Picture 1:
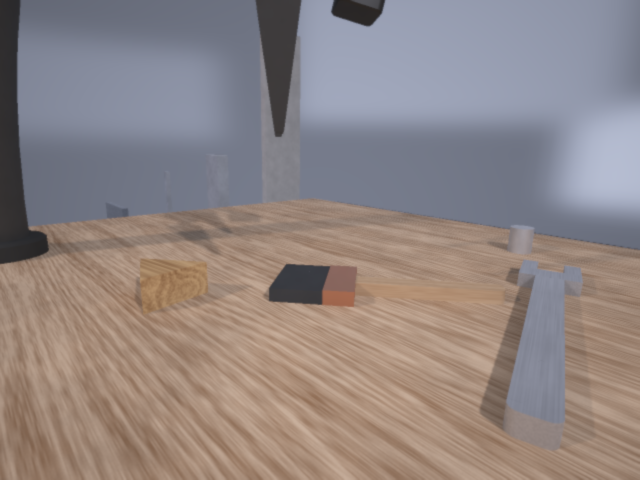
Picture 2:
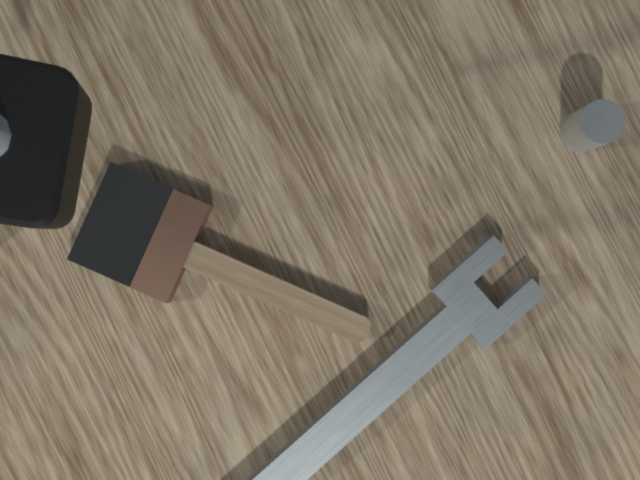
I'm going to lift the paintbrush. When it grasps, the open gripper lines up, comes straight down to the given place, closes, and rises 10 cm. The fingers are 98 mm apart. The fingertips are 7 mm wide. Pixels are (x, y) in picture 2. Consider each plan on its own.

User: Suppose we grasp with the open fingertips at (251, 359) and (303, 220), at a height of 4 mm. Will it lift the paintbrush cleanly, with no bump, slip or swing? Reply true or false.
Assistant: true

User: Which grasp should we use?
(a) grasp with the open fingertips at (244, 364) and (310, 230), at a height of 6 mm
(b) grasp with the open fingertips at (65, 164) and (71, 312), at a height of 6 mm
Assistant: (a)

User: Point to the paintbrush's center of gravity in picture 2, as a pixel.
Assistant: (188, 253)

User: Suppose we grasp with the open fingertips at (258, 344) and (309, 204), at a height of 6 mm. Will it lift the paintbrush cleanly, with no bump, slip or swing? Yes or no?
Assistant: Yes

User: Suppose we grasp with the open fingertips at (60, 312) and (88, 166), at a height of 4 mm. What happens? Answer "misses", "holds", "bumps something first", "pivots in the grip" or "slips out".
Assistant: slips out

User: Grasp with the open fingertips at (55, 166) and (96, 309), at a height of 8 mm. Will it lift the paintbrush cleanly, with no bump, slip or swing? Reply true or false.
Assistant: false

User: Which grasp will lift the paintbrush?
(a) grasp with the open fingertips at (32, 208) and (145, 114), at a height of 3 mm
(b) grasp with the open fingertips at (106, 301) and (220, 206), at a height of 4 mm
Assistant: (b)

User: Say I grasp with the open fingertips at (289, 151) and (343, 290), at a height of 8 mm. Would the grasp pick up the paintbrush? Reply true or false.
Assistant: false

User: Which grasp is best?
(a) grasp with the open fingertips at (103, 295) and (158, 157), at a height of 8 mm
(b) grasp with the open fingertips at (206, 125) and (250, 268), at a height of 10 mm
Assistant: (a)
